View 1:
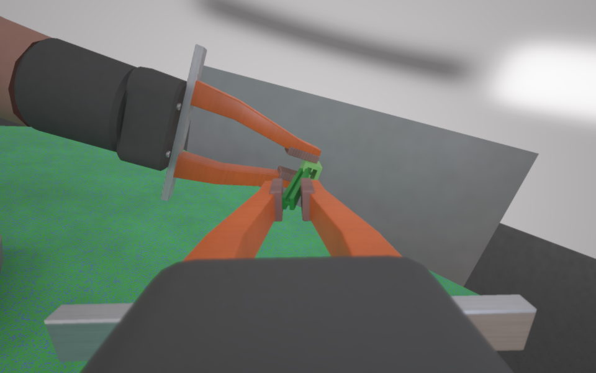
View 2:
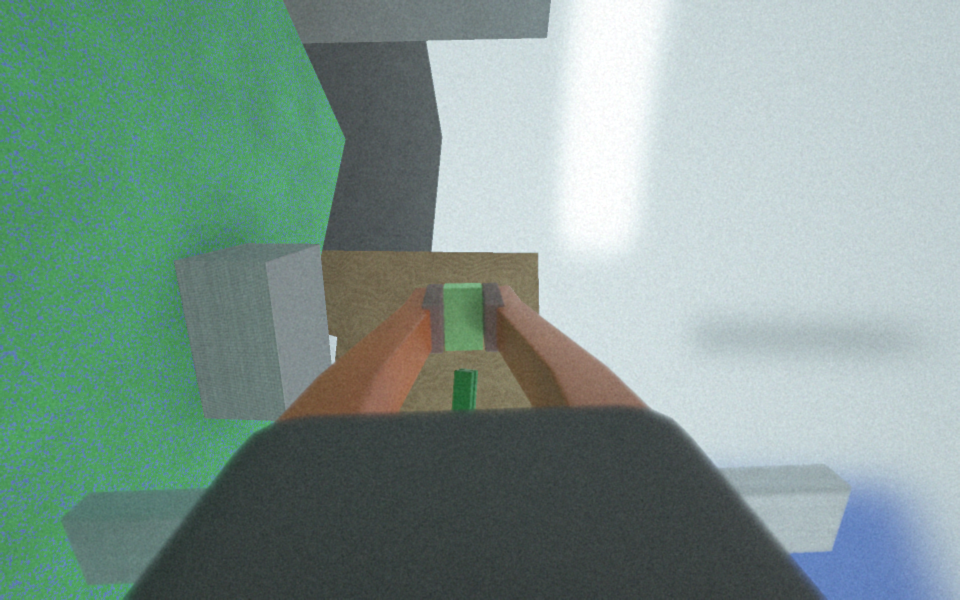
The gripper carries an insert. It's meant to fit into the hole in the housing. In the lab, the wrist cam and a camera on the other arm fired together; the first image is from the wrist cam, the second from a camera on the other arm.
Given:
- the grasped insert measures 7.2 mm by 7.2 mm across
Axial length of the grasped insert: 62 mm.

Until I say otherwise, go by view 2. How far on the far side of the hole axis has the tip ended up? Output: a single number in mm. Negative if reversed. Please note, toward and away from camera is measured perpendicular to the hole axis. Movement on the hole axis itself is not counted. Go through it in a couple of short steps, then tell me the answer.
View 2: tip at (466, 370), hole at (464, 345)
View 1: tip at (304, 172), hole at (310, 173)
Let g be the gap along the axis, d the offset away from view 2's camera, and s the offset to the right in view 2
s ≈ 0.6 mm
In view 2 it looks 9.4 mm out along the axis: 0.96 g - 0.26 d = 9.4
In view 1 it looks -4.6 mm across the axis (right is positive): 0.81 d + 0.59 s = -4.6
Solving: g = 8.1 mm, d = -6.1 mm
So: -6.1
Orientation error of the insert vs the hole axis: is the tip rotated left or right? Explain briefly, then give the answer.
Tip at (466, 370)
10 mm back along its center line: (464, 395)
If it were straight, that would be at (467, 394)
The difference has a component of 2.4 px left
At about 2.58 px/mm, that's 2.4 / 2.58 = 0.9 mm
Its tail end leans asin(0.9 / 10) = 5° that way, so its tip points right
So: right
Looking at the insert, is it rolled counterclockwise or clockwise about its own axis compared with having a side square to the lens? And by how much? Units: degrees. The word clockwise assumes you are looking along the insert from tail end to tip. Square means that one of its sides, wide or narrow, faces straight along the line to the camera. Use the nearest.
counterclockwise, 19 deg
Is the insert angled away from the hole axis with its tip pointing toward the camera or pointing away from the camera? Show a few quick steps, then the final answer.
Tip at (466, 370)
10 mm back along its center line: (464, 395)
If it were straight, that would be at (467, 394)
The difference has a component of 1.7 px toward the camera
At about 0.98 px/mm, that's 1.7 / 0.98 = 1.7 mm
Its tail end leans asin(1.7 / 10) = 10° that way, so its tip points away from the camera
So: away
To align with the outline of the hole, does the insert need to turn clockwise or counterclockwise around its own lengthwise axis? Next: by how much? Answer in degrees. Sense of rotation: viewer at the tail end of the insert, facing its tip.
clockwise, 21 deg
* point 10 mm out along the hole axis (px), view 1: (311, 176)
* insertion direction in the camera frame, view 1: [-0.02, -0.31, 0.95]
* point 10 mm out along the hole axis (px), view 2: (464, 369)
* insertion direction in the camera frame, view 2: [-0.02, -0.99, -0.16]
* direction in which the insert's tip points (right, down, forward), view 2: [0.07, -1.00, 0.02]
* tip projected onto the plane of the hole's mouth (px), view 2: (465, 349)
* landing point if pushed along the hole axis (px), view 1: (303, 170)
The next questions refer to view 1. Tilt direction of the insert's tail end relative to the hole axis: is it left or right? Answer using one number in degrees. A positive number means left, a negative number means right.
11
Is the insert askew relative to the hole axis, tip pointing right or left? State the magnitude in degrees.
right, 11 deg
